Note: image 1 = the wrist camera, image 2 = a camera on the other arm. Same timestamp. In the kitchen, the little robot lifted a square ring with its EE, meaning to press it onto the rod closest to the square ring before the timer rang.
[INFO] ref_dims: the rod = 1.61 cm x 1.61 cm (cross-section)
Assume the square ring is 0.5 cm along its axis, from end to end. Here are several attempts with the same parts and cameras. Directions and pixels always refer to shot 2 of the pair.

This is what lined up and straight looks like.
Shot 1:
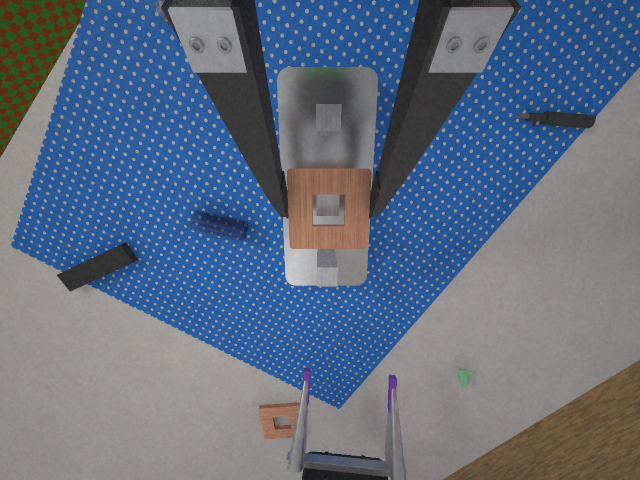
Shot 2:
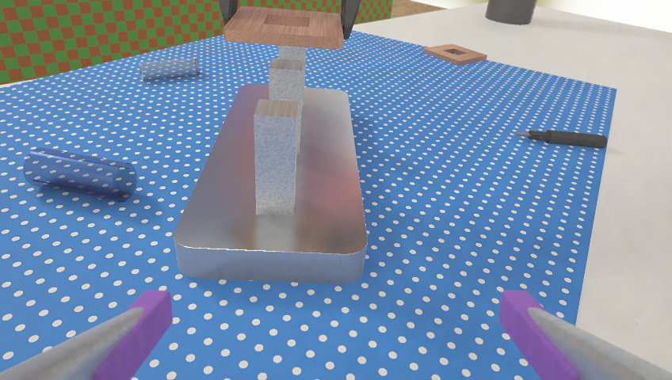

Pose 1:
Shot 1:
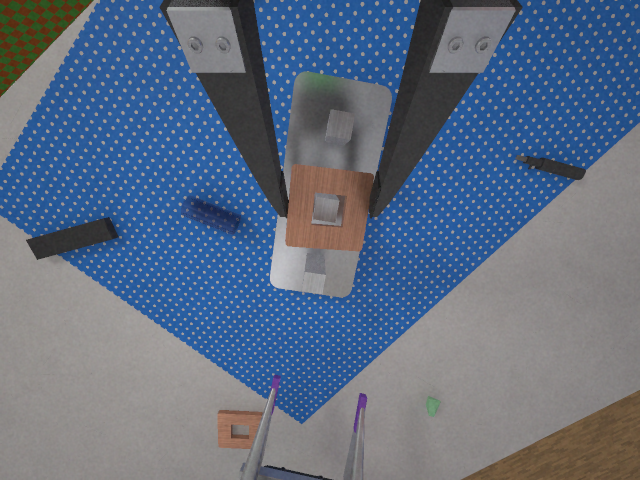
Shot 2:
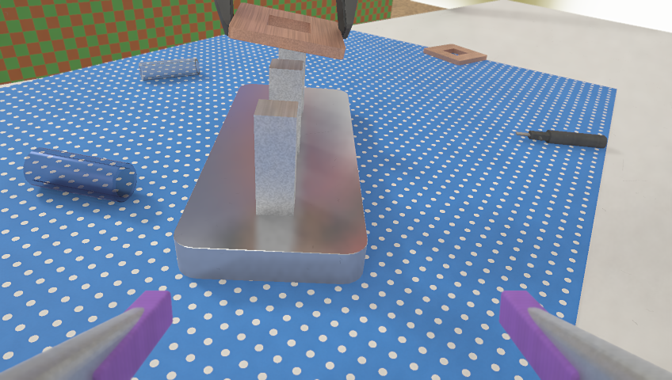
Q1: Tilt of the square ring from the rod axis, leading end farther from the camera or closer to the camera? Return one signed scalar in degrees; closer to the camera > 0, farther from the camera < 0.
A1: -1
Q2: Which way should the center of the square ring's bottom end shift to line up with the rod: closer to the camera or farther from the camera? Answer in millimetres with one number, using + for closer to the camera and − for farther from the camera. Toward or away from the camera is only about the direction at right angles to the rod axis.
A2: 2.7
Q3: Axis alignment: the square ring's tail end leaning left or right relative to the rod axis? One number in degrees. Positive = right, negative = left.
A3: 8
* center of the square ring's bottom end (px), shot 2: x=288, y=34
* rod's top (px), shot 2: x=286, y=64

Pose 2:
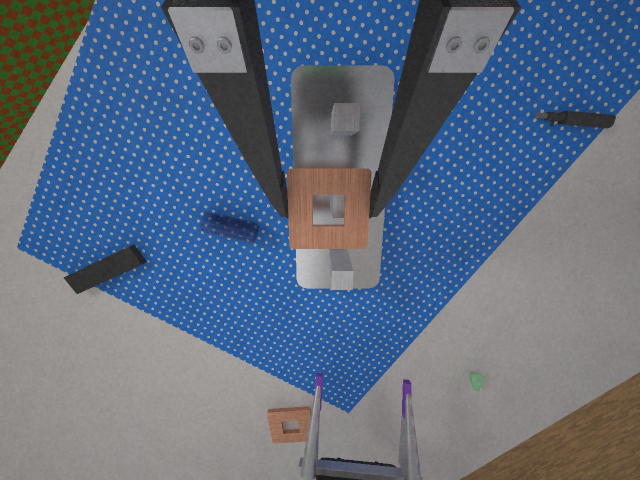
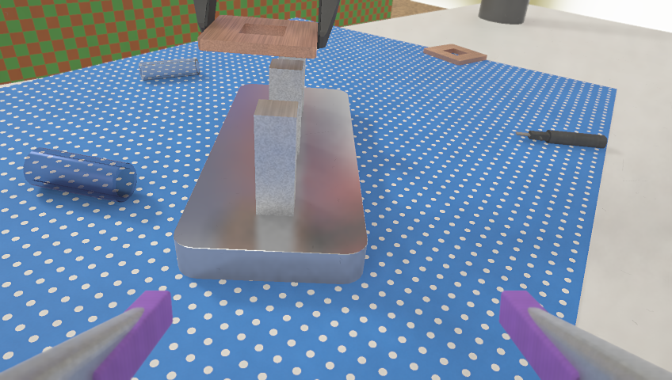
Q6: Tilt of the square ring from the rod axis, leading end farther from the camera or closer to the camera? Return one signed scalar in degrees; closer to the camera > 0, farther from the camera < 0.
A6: 0
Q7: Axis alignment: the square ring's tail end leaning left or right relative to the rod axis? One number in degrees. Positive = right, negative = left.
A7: 0
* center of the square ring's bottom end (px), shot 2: x=263, y=40
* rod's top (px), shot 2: x=286, y=64

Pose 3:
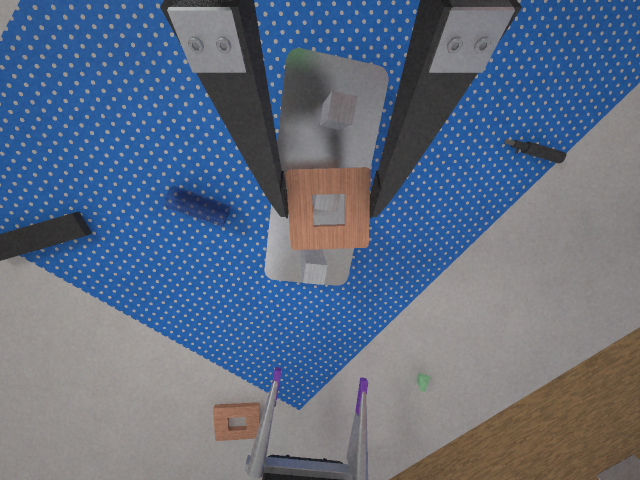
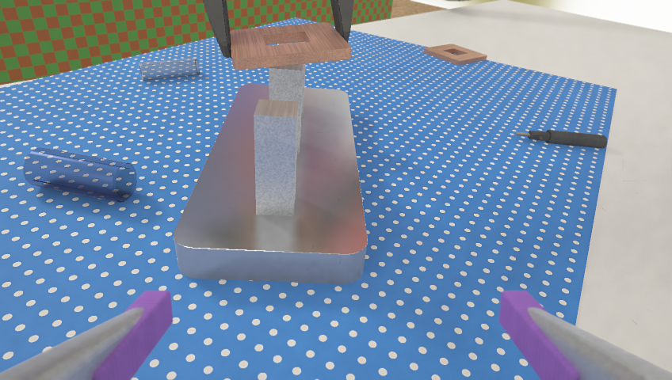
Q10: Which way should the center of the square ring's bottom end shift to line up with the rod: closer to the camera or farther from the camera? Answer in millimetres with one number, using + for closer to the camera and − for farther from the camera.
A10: -5.2
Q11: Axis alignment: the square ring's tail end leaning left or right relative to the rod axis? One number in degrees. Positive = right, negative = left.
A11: -6
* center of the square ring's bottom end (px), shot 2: x=287, y=49
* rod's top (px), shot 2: x=286, y=64

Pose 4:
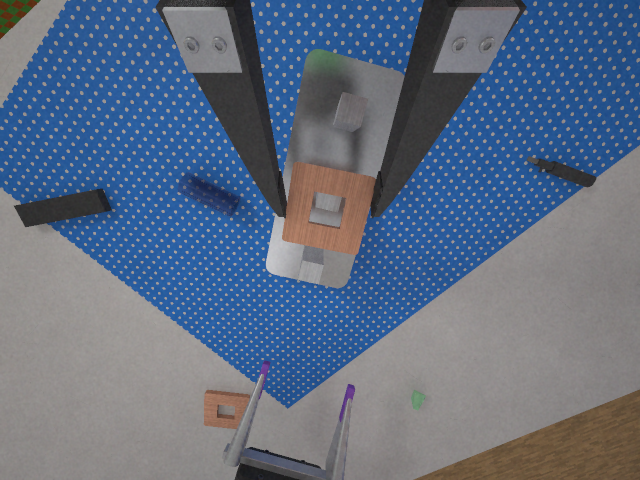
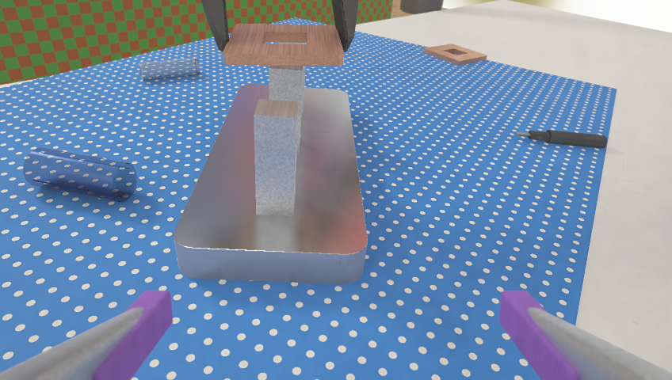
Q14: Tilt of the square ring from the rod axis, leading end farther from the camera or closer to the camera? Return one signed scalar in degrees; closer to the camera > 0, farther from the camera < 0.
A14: -1
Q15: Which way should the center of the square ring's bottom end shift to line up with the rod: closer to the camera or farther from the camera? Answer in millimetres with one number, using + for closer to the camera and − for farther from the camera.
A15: -5.6
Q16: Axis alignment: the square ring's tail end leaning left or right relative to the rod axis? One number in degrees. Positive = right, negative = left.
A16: -3
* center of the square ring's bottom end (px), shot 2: x=285, y=48
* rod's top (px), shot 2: x=286, y=64
